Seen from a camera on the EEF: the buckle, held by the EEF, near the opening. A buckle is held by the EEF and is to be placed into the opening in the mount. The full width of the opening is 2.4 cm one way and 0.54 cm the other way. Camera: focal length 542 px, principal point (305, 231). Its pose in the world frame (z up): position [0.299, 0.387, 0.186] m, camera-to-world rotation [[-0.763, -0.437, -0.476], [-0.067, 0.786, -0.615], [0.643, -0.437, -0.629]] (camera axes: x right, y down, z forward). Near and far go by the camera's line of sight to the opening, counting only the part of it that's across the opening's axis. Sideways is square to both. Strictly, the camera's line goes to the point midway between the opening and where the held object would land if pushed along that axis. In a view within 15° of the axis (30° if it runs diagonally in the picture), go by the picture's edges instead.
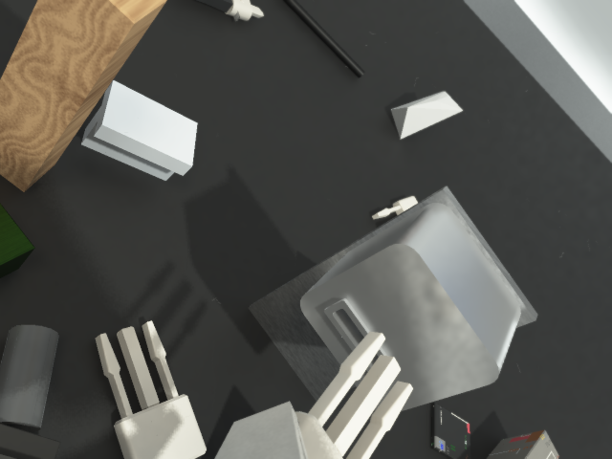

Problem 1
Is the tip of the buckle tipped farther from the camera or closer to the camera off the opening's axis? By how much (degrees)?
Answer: Closer, 18 degrees

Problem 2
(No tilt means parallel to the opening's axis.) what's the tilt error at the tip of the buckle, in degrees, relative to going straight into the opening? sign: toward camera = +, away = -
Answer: +18°

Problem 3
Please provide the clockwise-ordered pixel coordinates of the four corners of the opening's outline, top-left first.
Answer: (331, 313), (342, 307), (386, 368), (374, 373)

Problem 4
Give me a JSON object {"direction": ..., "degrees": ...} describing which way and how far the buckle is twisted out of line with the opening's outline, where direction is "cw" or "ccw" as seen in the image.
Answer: {"direction": "cw", "degrees": 18}

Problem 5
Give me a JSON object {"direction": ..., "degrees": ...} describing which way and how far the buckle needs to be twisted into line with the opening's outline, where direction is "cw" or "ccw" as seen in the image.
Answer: {"direction": "ccw", "degrees": 18}

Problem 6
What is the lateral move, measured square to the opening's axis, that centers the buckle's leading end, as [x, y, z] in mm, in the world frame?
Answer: [2.2, -1.5, -20.8]

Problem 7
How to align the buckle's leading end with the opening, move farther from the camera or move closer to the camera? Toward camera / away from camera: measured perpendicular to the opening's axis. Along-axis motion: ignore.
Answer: Farther

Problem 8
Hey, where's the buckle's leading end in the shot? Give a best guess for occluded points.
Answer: (391, 360)

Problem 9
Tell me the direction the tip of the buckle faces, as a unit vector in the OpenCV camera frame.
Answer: [0.59, -0.59, 0.56]

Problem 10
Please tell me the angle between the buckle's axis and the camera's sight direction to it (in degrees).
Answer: 60 degrees

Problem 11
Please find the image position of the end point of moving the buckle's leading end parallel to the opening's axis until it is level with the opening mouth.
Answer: (413, 326)

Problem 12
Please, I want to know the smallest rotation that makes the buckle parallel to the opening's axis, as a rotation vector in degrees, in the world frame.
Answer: [13, -9, -7]

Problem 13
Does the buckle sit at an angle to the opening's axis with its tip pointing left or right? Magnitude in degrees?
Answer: Right, 1 degree

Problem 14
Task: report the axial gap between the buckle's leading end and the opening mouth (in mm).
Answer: 17.7 mm

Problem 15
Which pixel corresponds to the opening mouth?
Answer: (358, 340)

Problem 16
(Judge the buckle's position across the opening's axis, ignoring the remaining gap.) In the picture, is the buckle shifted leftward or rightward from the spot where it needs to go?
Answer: It's shifted rightward.

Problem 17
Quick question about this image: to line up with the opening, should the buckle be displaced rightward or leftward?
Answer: It should be displaced leftward.

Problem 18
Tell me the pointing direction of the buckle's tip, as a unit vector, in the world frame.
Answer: [-0.46, -0.84, 0.28]

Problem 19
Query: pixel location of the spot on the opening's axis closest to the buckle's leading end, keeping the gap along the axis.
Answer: (333, 373)
